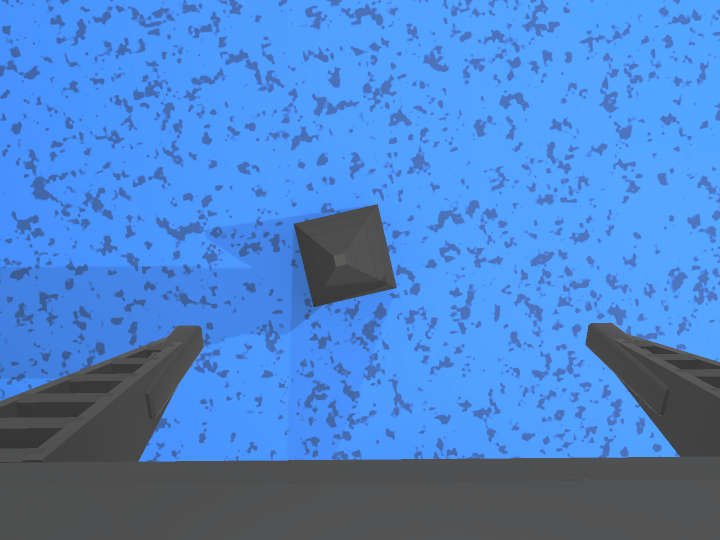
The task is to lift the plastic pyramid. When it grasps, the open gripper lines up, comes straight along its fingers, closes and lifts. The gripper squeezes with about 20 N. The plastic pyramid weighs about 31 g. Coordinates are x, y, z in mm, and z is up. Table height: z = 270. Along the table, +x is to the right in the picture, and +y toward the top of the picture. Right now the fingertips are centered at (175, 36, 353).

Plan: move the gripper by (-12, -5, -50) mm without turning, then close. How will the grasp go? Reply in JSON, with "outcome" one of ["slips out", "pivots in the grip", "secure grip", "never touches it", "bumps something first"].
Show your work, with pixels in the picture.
Open fingertips: (216, 323) and (486, 321)
Their height above the table: 33 mm
Way in: clear.
Between the pads: nothing. They close 12 mm to the side of it.
Answer: {"outcome": "never touches it"}
